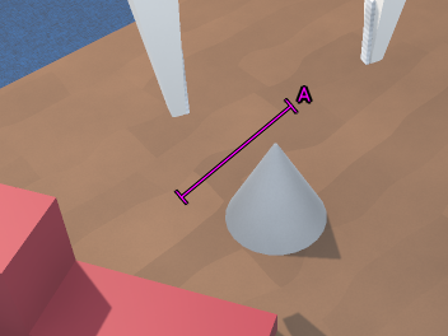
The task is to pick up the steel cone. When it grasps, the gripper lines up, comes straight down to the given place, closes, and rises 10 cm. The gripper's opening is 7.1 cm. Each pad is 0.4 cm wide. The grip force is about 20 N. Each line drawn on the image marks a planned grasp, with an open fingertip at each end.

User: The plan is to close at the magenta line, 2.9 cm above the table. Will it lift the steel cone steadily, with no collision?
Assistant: No.
